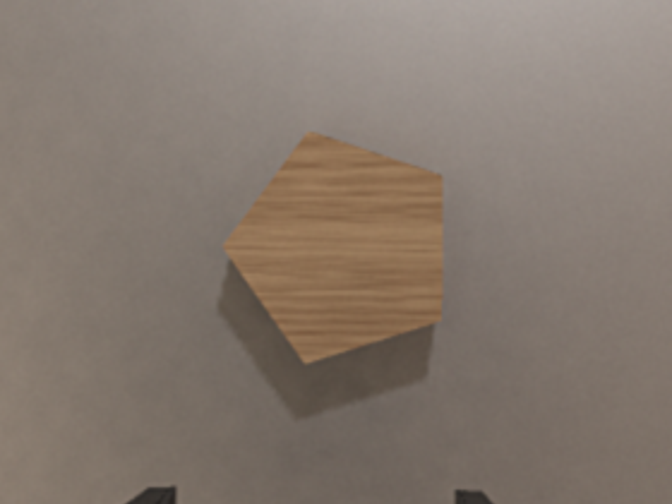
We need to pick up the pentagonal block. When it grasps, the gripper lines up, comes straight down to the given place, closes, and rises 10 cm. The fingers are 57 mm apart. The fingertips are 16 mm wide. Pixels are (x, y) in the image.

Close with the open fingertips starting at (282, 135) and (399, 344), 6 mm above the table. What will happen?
It's held firmly, and lifts cleanly.
